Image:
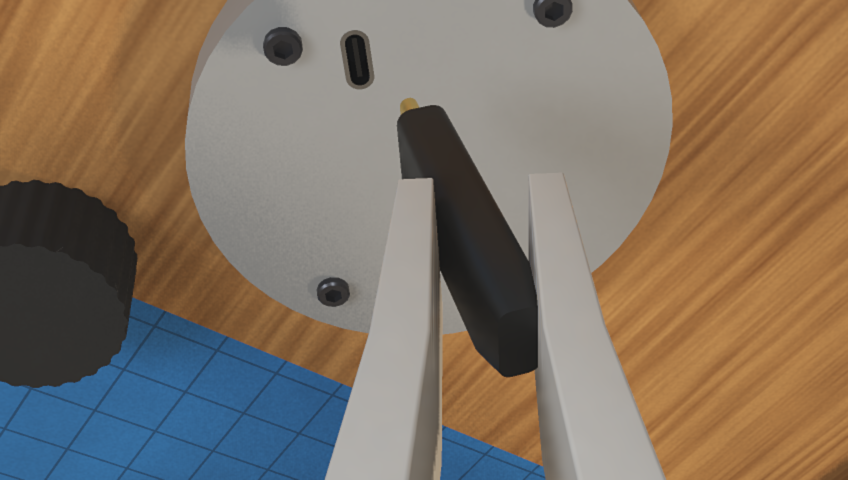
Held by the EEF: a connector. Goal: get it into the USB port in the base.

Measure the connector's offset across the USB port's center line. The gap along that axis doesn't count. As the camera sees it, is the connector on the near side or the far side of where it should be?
the far side

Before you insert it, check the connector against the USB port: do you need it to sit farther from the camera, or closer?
Closer

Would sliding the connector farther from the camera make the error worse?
Yes

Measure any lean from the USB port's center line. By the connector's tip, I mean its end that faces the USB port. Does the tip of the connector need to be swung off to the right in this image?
Yes.

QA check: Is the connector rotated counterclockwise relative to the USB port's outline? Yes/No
No

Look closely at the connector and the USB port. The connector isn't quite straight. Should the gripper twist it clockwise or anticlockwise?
anticlockwise

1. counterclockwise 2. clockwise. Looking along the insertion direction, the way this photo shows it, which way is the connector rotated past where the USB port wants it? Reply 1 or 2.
2

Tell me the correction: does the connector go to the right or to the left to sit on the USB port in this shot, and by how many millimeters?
To the left, 6.1 millimeters

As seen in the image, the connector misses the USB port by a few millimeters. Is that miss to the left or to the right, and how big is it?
To the right, 6.1 mm
